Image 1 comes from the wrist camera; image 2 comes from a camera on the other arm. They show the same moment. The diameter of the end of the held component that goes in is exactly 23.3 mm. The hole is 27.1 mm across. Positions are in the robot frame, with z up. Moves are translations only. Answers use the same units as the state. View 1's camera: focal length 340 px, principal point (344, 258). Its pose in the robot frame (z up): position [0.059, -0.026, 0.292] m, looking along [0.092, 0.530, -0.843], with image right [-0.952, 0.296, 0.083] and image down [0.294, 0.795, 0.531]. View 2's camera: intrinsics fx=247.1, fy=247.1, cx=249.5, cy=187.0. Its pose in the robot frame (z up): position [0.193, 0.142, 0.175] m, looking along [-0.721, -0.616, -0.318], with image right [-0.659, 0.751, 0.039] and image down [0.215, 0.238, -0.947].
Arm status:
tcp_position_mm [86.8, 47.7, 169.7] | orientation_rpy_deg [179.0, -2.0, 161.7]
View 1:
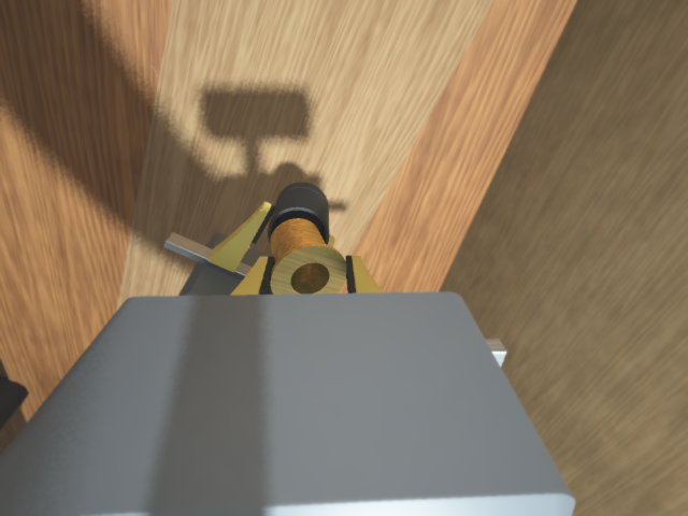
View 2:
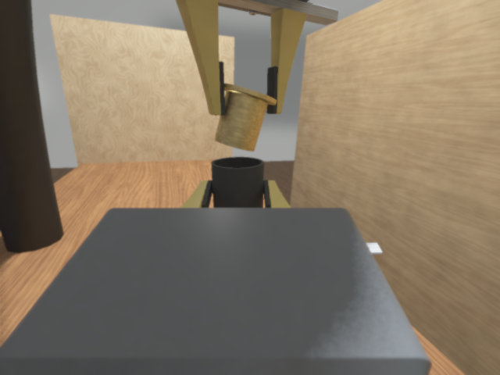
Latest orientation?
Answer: [179.0, -2.0, 161.7]
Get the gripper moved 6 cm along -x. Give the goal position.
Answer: [26.8, 47.7, 169.7]
